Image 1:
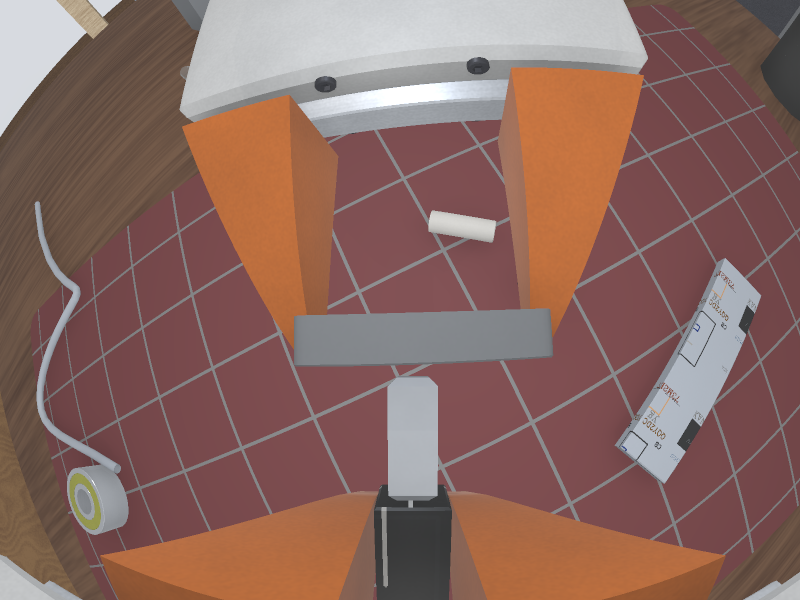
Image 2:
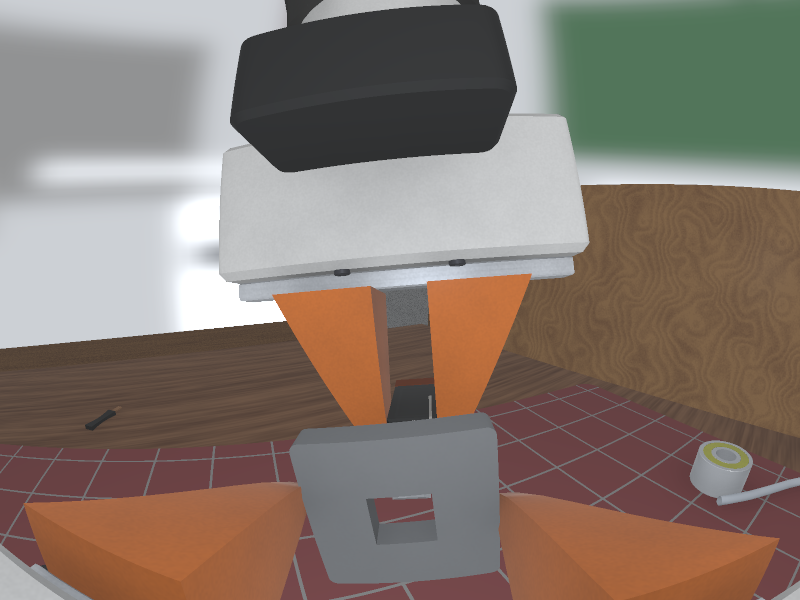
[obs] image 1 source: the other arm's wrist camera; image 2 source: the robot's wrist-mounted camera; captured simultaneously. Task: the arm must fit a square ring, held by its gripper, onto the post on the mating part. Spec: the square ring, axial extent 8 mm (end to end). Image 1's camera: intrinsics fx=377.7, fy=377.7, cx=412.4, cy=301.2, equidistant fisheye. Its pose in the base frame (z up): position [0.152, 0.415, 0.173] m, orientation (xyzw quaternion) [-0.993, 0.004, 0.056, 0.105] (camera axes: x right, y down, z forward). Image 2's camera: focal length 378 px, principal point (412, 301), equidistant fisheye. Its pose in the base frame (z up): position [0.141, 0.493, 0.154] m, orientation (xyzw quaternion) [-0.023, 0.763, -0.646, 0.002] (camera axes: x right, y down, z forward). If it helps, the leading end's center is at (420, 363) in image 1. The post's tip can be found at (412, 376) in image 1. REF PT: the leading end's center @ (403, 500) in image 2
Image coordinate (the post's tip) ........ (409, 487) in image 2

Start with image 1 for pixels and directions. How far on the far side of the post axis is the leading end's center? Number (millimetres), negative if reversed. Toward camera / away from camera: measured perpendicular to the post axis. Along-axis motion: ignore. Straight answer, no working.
2.2
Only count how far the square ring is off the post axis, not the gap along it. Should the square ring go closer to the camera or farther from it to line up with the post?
Closer
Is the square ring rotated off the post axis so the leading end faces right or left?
Right
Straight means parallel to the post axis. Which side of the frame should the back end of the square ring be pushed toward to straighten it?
Right
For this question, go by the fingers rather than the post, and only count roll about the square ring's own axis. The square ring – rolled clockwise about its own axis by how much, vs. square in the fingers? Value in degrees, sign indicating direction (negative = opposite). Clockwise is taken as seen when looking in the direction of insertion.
-10
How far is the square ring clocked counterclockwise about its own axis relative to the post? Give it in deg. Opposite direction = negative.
2
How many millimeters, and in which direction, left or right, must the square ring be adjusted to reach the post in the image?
1.5 mm, left
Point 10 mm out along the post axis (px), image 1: (412, 329)
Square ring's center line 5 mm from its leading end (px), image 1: (419, 340)
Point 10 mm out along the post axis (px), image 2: (407, 510)
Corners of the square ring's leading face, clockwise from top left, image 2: (297, 428), (489, 410), (494, 550), (336, 562)
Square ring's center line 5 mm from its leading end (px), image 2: (403, 512)
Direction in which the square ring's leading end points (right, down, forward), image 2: [0.00, -0.11, 0.99]
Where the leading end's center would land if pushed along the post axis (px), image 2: (404, 494)
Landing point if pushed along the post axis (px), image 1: (420, 376)
